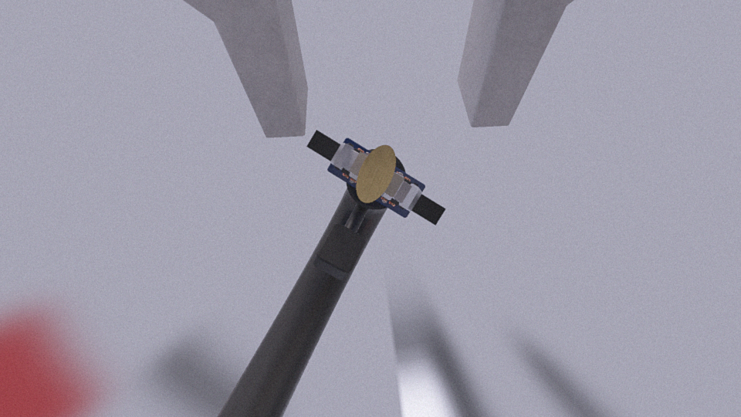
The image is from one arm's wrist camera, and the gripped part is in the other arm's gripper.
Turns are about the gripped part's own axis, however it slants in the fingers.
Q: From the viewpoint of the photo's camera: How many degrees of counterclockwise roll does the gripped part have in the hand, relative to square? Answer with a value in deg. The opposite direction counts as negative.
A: +7
